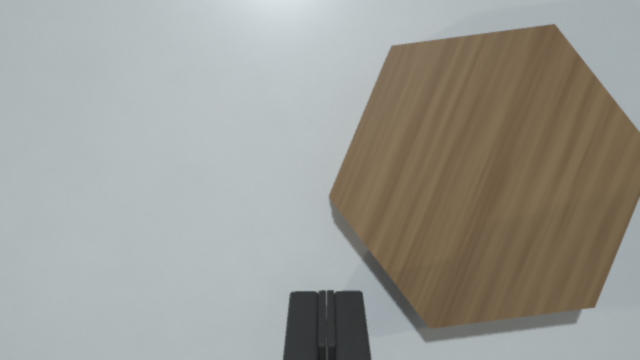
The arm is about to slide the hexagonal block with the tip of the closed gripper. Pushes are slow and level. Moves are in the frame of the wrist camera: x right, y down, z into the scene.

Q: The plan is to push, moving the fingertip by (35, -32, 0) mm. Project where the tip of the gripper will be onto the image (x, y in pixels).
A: (447, 209)

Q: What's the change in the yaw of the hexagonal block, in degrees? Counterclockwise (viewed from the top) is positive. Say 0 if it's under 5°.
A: 0
